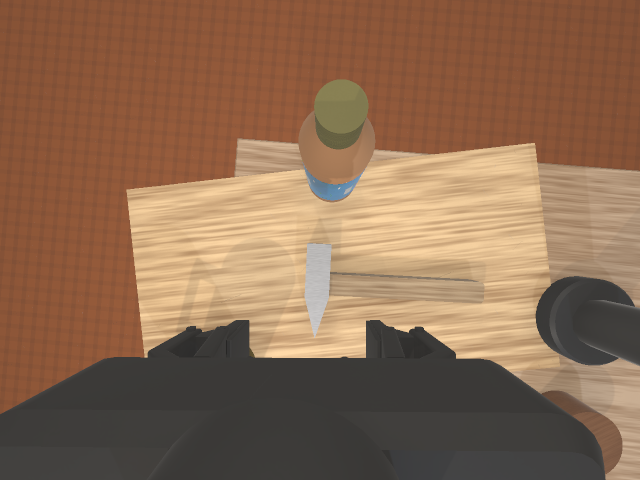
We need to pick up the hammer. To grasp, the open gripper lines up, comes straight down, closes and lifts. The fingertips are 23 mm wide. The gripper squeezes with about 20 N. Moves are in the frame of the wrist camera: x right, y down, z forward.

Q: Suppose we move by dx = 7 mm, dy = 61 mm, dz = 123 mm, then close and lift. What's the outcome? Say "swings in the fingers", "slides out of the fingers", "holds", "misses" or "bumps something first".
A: misses
